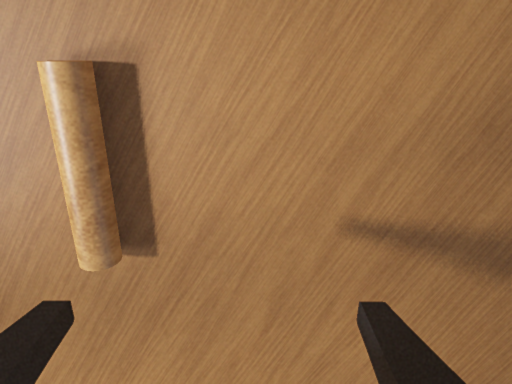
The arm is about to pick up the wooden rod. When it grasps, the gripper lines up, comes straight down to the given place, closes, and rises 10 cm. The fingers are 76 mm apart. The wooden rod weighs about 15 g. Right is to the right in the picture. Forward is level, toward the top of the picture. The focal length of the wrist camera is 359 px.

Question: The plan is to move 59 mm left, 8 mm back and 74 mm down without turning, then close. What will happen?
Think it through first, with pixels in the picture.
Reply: Open fingertips: [23, 218] and [186, 219]
Their height above the table: 6 mm
Way in: clear.
The fingers overlap it by 14 mm from their tips.
Width at the pads: 18 mm
Once gripped, the pads press on it head-on.
Weight: about 15 g
Center of mass: [85, 170], 25 mm horizontally from the middle of where it's gripped
The pads can hold that.
Answer: It's held firmly, and lifts cleanly.
